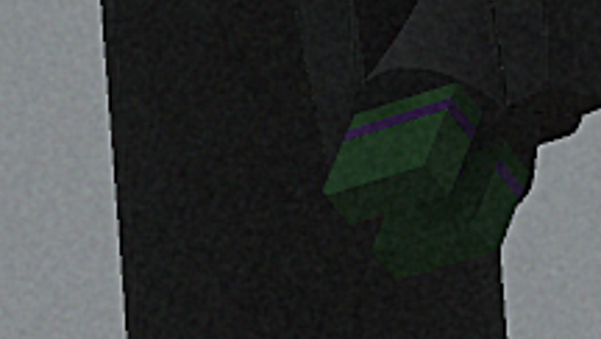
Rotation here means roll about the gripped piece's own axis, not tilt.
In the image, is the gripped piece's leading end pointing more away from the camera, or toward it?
toward
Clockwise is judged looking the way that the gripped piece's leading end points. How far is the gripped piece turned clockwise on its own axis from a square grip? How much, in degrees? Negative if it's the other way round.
-5
